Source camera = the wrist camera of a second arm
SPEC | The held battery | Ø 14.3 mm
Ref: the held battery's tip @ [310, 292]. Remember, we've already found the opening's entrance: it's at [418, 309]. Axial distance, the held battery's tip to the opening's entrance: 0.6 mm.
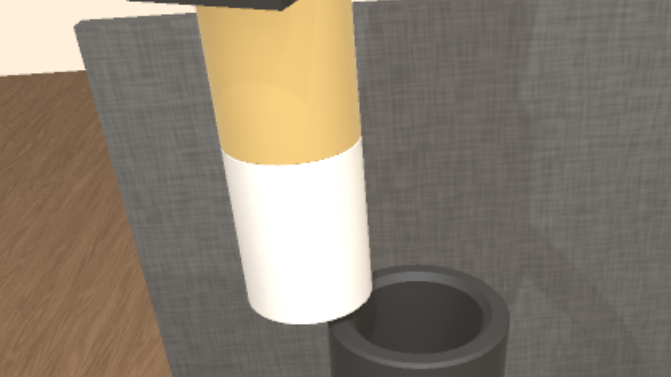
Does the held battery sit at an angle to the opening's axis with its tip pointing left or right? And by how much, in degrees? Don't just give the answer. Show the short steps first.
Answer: Tip at [310, 292]
20 mm back along its center line: [289, 124]
If it were straight, that would be at [298, 125]
The difference has a component of 8.4 px left
At about 9.97 px/mm, that's 8.4 / 9.97 = 0.8 mm
Its back end leans asin(0.8 / 20) = 2° that way, so its tip points right
Answer: Right, 2 deg

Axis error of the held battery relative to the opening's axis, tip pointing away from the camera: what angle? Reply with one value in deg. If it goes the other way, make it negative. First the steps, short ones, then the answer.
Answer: Tip at [310, 292]
20 mm back along its center line: [289, 124]
If it were straight, that would be at [298, 125]
The difference has a component of 0.9 px farther from the camera
At about 3.67 px/mm, that's 0.9 / 3.67 = 0.2 mm
Its back end leans asin(0.2 / 20) = 1° that way, so its tip points closer to the camera
Answer: -1

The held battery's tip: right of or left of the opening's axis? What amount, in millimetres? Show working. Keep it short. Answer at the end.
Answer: Tip at [310, 292], opening at [418, 309]
Gap along the axis ≈ 0.6 mm
Pushed straight in, it lands at [311, 296]
Its miss has a component of 107.1 px left
Scale that way ≈ 8.68 px/mm
Offset = 107.1 / 8.68 = 12.3 mm
Answer: Left, 12.3 mm

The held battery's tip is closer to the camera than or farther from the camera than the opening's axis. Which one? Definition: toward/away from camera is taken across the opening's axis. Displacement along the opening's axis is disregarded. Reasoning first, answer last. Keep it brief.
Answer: Tip at [310, 292], opening at [418, 309]
Gap along the axis ≈ 0.6 mm
Pushed straight in, it lands at [311, 296]
Its miss has a component of 15.4 px farther from the camera
Scale that way ≈ 4.78 px/mm
Offset = 15.4 / 4.78 = 3.2 mm
Answer: Farther

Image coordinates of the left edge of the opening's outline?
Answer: [352, 311]

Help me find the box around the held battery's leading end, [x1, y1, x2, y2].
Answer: [249, 261, 372, 326]

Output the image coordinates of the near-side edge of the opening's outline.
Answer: [423, 348]
